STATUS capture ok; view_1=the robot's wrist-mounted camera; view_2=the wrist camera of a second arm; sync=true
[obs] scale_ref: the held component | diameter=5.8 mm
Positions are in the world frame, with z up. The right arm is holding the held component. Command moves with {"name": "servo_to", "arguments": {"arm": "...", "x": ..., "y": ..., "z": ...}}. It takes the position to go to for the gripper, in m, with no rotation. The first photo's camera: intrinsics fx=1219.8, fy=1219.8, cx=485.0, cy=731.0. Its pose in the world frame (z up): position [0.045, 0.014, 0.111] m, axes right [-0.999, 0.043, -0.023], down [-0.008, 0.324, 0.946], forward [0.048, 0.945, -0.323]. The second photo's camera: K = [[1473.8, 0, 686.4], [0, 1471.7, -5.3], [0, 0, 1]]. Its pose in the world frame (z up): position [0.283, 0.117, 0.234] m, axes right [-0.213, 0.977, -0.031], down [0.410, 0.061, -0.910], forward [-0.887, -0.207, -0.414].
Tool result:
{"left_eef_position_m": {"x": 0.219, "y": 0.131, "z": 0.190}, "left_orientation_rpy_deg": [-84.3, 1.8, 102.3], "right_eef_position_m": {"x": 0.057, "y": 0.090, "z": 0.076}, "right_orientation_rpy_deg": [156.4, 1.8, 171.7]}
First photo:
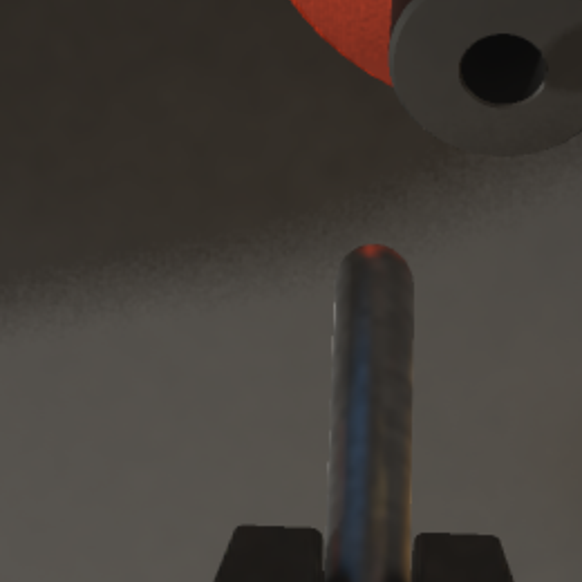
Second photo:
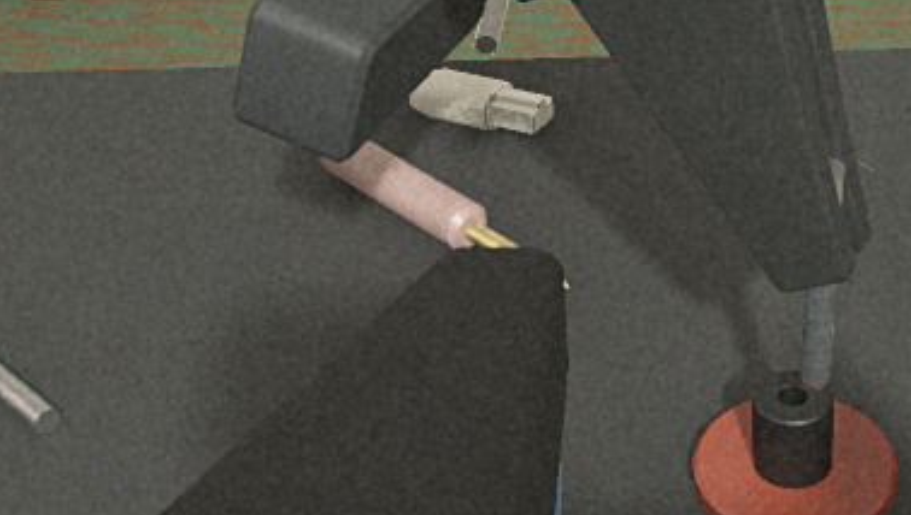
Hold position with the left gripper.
{"name": "servo_to", "arguments": {"arm": "left", "x": 0.219, "y": 0.131, "z": 0.190}}
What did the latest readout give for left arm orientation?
[-84.3, 1.8, 102.3]
